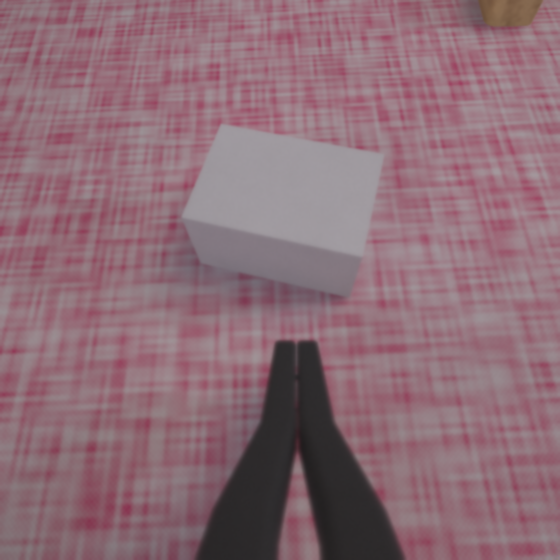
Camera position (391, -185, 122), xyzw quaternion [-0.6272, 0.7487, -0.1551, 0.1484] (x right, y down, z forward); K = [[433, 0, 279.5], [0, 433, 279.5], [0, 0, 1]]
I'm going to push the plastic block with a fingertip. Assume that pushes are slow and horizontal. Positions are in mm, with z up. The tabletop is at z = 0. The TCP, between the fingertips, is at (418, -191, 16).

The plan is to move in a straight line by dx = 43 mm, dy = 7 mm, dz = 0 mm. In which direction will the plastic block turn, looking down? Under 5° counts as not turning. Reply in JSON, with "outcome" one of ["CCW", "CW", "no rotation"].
{"outcome": "CW"}

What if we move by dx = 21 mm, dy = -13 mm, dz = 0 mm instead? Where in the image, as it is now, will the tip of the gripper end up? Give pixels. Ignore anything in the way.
(329, 275)
